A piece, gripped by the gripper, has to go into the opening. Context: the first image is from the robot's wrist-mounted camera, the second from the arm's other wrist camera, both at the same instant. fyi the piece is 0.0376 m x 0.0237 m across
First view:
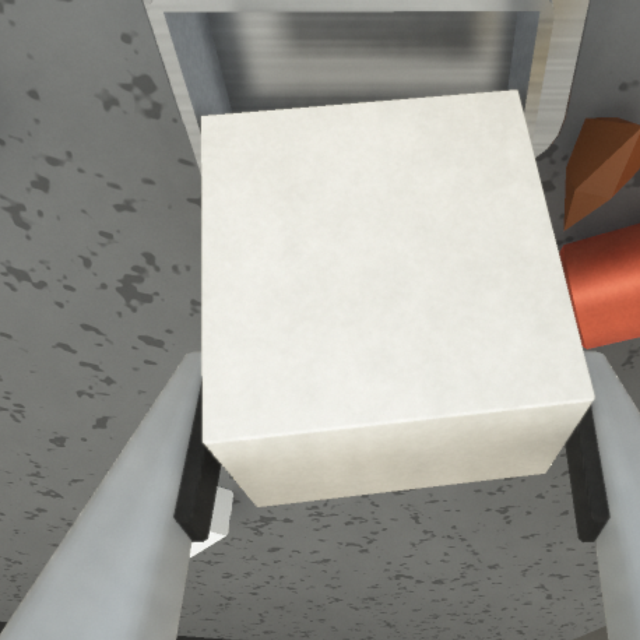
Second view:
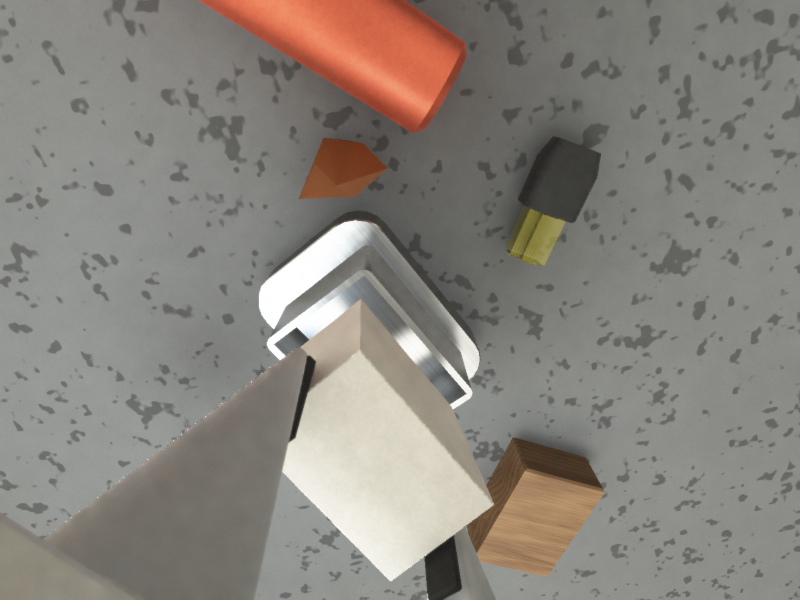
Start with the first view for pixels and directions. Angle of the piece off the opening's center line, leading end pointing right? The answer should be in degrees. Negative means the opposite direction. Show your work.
Leading end at [367, 173]
30 mm back along its center line: [391, 371]
If it were straight, that would be at [357, 349]
The difference has a component of 36.5 px right
At about 8.74 px/mm, that's 36.5 / 8.74 = 4.2 mm
Its back end leans asin(4.2 / 30) = 8° that way, so its leading end points left
=> -8
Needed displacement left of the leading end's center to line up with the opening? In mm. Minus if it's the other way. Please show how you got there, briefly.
Leading end at [367, 173], opening at [360, 129]
Gap along the axis ≈ 8.4 mm
Pushed straight in, it lands at [369, 135]
Its miss has a component of 8.6 px right
Scale that way ≈ 7.11 px/mm
Offset = 8.6 / 7.11 = 1.2 mm
=> 1.2
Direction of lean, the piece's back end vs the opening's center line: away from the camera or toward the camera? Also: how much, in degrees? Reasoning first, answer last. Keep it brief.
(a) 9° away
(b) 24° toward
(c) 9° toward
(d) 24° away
Leading end at [367, 173]
30 mm back along its center line: [391, 371]
If it were straight, that would be at [357, 349]
The difference has a component of 23.8 px away from the camera
At about 5.26 px/mm, that's 23.8 / 5.26 = 4.5 mm
Its back end leans asin(4.5 / 30) = 9° that way, so its leading end points toward the camera
=> a
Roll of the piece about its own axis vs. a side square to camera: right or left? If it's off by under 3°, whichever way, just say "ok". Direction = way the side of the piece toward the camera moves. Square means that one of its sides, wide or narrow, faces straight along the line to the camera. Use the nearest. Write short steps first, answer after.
Across its leading end, its midline runs from [227, 186] to [503, 161]
Square to the camera, that would run from [228, 189] to [504, 158]
So it's rolled about 2° right
=> ok
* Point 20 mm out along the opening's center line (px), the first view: [354, 228]
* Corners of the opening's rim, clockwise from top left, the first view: [163, 11], [540, 11], [508, 217], [226, 218]
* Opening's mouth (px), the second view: [372, 369]
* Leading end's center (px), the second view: [371, 382]
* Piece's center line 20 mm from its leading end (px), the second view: [373, 417]
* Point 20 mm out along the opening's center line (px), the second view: [370, 414]
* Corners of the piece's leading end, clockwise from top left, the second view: [287, 357], [360, 298], [451, 406], [381, 460]
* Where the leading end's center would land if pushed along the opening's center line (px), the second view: [372, 365]
